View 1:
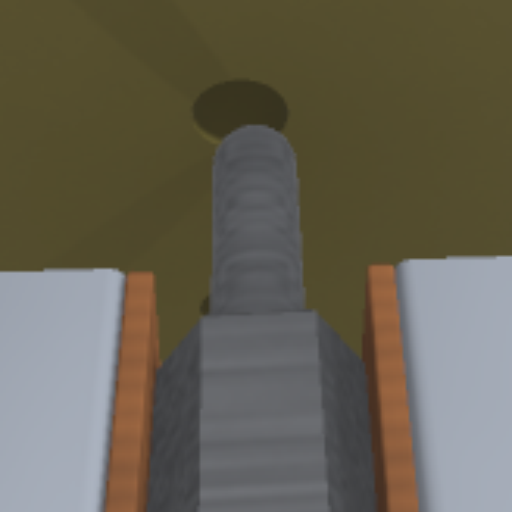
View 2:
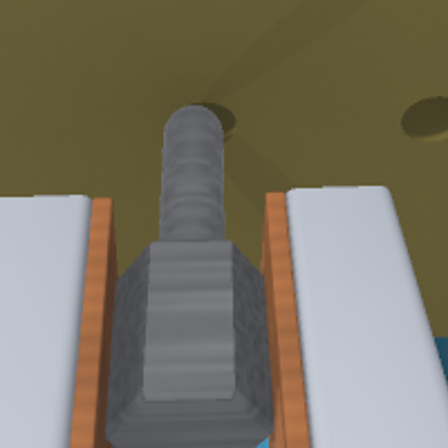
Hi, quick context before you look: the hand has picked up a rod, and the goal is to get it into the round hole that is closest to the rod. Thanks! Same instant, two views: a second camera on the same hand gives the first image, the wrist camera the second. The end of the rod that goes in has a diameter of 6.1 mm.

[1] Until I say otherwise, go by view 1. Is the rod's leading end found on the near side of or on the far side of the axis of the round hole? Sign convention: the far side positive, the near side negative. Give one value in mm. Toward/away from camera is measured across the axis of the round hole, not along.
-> 2.2
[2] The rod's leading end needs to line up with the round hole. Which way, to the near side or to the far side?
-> near side
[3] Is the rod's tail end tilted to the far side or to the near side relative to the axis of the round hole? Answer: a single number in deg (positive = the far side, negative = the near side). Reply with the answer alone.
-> 0
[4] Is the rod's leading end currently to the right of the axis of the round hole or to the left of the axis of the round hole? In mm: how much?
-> right, 1.1 mm
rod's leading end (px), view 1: [254, 136]
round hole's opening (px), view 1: [239, 114]
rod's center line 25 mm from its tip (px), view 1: [261, 464]
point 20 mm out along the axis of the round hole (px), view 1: [236, 362]
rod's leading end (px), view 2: [193, 113]
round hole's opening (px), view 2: [203, 125]
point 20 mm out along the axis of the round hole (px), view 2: [207, 304]
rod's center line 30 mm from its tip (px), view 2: [189, 411]
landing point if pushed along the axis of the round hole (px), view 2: [193, 112]
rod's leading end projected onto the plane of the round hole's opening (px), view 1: [254, 134]
